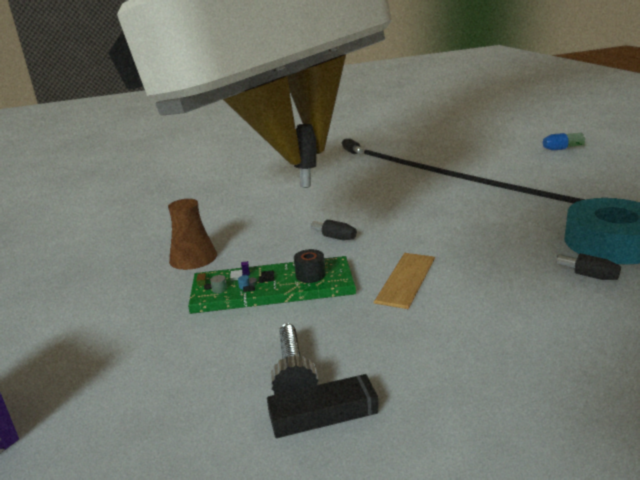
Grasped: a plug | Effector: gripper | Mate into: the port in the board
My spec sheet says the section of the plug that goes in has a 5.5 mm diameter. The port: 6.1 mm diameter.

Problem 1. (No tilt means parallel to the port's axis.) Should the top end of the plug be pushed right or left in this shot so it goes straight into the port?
Left.
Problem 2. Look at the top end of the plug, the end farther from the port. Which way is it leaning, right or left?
Right
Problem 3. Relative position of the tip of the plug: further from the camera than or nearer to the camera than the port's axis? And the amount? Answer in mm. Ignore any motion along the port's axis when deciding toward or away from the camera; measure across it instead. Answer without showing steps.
1.6 mm nearer
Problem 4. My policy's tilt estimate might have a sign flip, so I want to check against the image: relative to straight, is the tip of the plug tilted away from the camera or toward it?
The tip is tilted toward the camera.
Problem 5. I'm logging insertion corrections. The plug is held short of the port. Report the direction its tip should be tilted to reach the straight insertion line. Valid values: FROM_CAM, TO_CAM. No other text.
FROM_CAM
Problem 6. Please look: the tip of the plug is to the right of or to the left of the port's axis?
Right
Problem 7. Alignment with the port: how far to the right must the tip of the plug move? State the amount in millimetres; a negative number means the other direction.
-1.6
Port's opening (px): [308, 256]
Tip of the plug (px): [305, 187]
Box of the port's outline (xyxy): [303, 253, 314, 258]
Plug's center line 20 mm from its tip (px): [304, 148]
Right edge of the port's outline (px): [314, 255]
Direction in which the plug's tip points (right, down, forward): [0.01, 0.93, 0.36]
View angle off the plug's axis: 74°
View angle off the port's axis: 62°
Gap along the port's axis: 40.6 mm
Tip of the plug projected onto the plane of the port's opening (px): [311, 257]
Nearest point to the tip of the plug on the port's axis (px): [302, 186]
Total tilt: 6°
